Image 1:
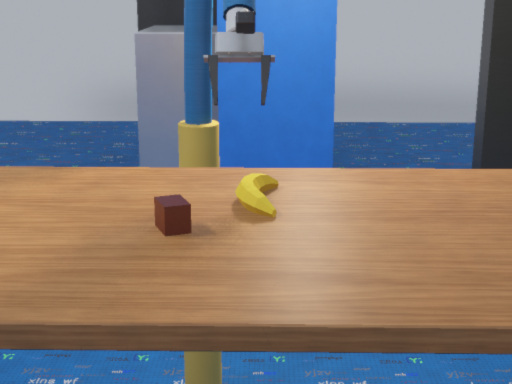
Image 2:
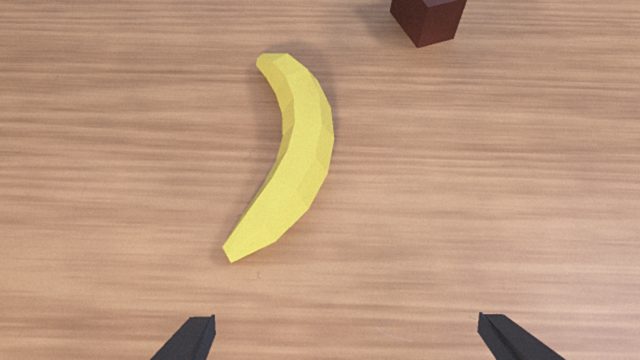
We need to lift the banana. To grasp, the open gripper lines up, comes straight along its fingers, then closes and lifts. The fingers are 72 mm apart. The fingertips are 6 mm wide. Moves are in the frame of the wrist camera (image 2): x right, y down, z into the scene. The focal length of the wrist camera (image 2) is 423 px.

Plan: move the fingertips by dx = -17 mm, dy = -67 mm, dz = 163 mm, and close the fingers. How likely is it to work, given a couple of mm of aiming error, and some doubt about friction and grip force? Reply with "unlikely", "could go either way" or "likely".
could go either way

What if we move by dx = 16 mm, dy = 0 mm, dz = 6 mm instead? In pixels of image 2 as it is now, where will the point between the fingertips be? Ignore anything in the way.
[403, 316]

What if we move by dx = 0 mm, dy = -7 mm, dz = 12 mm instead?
[345, 286]
